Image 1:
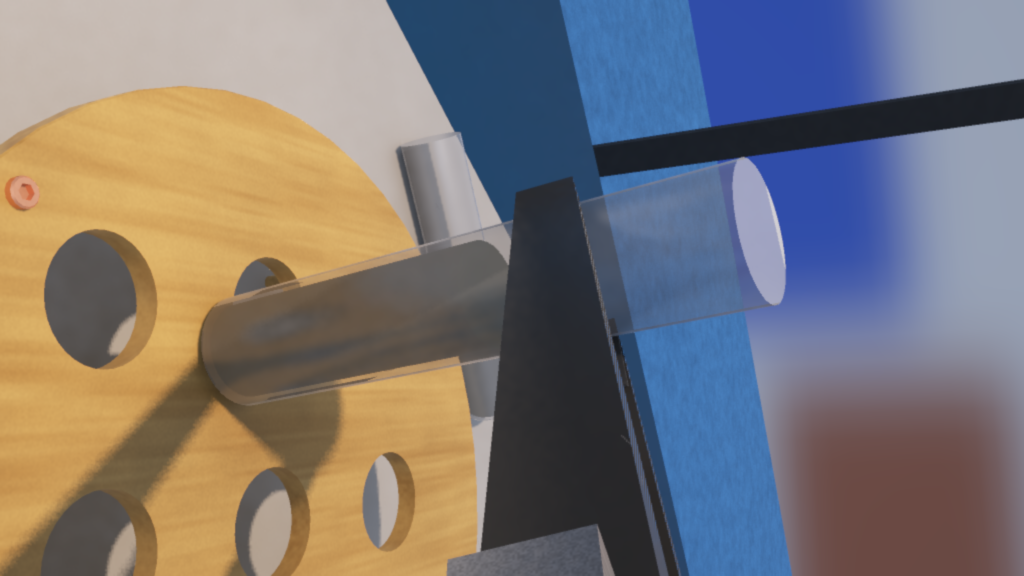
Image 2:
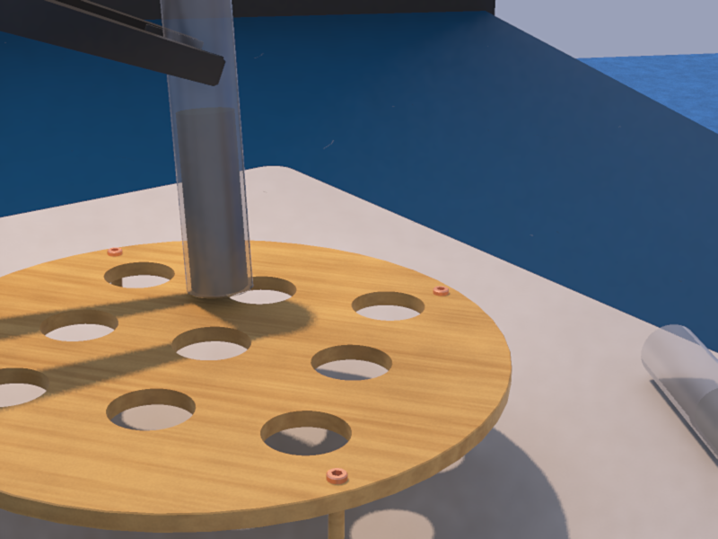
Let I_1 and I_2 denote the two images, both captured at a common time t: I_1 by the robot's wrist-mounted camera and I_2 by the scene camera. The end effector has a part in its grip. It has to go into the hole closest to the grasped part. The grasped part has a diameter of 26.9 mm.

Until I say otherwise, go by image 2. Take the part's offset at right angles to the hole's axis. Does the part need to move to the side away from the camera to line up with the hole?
Yes
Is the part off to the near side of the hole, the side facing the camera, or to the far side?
near
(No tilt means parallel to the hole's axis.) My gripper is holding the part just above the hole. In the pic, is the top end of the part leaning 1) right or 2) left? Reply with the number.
2
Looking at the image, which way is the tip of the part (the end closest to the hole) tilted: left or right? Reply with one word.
right
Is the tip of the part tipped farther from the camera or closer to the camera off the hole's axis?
Closer
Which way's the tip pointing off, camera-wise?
Toward the camera.
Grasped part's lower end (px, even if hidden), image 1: [242, 351]
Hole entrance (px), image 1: [271, 313]
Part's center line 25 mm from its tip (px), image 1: [318, 333]
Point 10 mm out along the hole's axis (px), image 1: [303, 310]
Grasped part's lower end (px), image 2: [220, 290]
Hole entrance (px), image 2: [260, 289]
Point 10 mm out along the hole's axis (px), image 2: [260, 266]
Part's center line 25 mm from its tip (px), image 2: [215, 229]
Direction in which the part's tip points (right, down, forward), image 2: [0.05, 0.97, 0.25]
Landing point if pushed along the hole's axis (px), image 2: [220, 294]
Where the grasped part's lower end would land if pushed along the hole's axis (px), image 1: [235, 351]
